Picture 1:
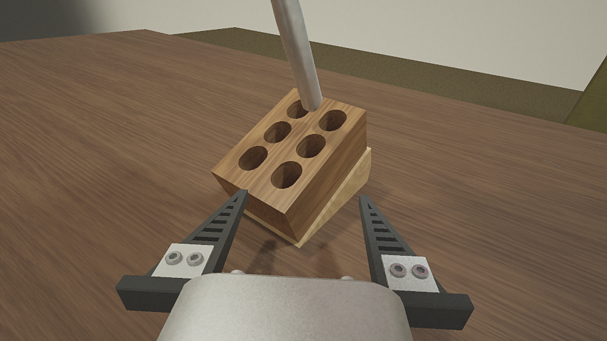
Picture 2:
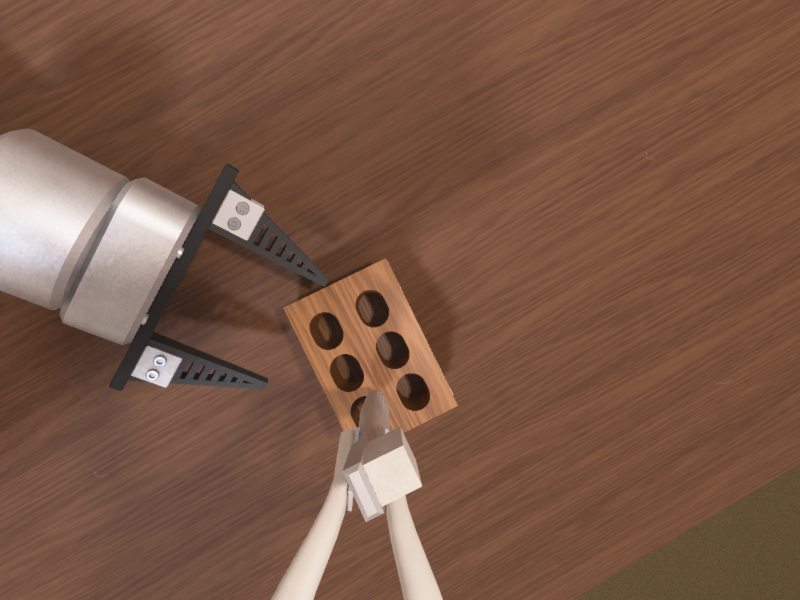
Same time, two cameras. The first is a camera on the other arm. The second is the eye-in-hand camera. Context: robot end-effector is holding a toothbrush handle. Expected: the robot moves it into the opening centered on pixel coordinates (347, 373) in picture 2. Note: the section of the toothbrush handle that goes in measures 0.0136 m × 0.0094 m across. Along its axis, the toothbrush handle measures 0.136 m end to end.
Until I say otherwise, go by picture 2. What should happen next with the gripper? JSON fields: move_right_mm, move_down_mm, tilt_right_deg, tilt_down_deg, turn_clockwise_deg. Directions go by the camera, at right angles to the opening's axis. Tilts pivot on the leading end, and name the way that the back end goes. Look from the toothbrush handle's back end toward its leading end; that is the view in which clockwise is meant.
{"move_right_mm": -15.7, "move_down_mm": -12.9, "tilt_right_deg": 1, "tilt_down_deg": 4, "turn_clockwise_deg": -1}

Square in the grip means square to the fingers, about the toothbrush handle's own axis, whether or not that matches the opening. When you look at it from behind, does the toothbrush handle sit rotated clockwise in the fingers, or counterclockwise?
counterclockwise

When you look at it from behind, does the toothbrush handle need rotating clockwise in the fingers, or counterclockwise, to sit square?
clockwise

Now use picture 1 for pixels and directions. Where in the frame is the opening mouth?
(310, 145)

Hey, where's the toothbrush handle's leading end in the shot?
(313, 107)

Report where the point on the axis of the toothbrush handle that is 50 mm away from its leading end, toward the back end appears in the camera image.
(291, 25)

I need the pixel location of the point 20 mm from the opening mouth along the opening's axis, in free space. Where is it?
(304, 120)

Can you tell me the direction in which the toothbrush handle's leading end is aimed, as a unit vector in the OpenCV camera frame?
[0.22, 0.54, 0.81]

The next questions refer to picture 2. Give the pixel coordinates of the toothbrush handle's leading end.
(377, 402)

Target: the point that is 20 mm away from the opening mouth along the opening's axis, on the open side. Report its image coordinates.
(343, 378)

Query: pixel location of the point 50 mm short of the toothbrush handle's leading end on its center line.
(374, 419)

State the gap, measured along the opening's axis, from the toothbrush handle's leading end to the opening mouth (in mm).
11.5 mm

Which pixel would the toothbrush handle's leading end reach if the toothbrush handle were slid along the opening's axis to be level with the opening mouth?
(377, 398)

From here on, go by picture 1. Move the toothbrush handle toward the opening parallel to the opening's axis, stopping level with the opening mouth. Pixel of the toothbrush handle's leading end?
(316, 121)
